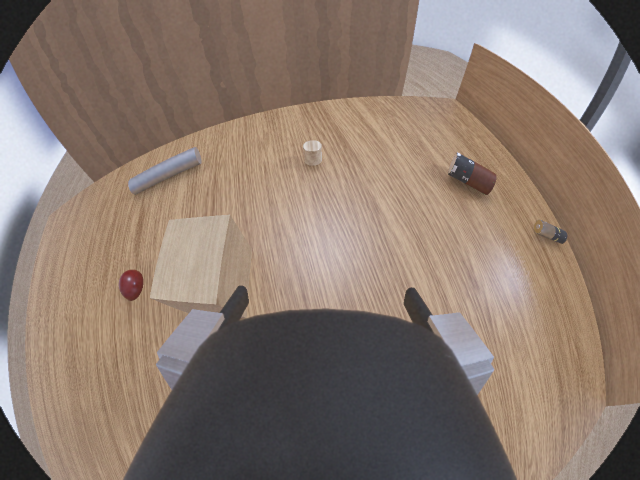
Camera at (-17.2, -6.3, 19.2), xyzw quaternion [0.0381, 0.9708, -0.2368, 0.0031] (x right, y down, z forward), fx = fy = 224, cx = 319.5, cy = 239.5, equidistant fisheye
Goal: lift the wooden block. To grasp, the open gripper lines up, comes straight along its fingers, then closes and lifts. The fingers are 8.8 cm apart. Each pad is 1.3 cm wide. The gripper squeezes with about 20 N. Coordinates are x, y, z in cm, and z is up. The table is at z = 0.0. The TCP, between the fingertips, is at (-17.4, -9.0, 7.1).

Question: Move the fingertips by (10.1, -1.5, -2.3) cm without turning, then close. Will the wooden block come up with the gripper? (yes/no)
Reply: yes
